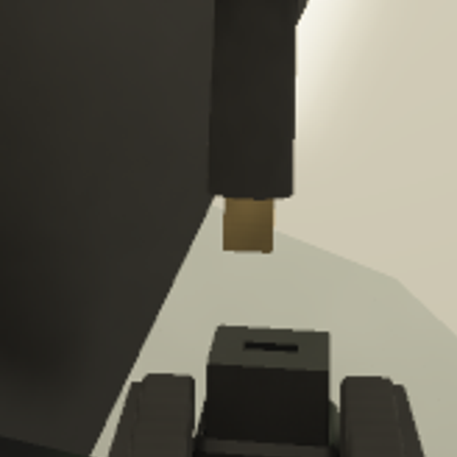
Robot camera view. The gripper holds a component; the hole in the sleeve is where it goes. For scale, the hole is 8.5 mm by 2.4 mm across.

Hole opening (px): (270, 346)
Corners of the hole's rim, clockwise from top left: (244, 341), (298, 344), (298, 352), (242, 349)
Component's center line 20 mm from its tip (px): (252, 115)
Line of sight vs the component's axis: 71 degrees
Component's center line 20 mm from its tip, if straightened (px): (252, 115)
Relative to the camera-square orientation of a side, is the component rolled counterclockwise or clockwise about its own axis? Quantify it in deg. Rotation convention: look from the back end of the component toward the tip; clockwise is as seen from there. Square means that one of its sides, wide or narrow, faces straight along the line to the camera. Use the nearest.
4 degrees clockwise
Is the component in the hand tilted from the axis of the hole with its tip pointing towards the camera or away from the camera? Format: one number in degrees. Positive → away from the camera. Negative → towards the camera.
0
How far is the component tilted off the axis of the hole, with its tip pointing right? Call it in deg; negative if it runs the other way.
0
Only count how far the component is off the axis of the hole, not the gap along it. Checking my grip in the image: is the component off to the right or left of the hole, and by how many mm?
Left, 4.1 mm
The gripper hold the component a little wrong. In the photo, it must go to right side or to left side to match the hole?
Right side
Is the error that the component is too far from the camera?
Yes
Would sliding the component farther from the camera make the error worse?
Yes
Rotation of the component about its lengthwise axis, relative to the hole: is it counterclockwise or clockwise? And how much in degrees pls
1 degree counterclockwise
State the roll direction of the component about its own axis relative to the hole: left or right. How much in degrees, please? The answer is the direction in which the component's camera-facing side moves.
1 degree right
